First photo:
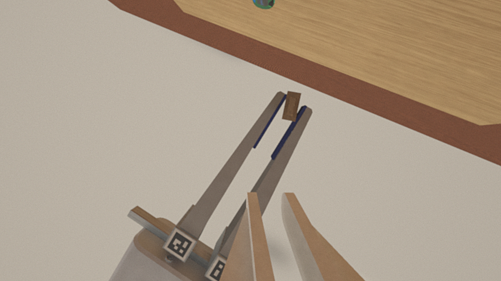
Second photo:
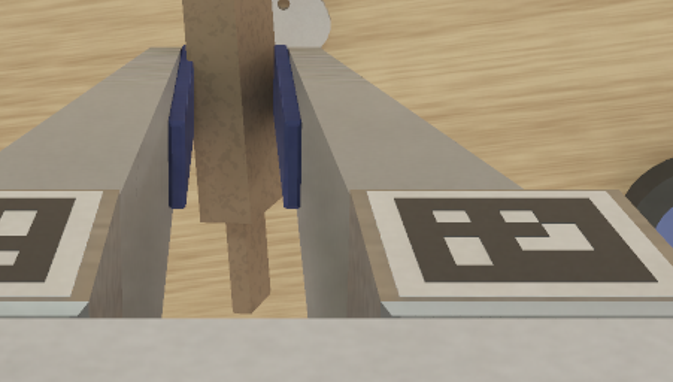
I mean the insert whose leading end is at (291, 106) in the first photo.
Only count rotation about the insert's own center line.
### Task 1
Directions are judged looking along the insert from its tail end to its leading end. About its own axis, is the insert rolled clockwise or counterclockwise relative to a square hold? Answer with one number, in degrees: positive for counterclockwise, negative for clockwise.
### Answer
-20
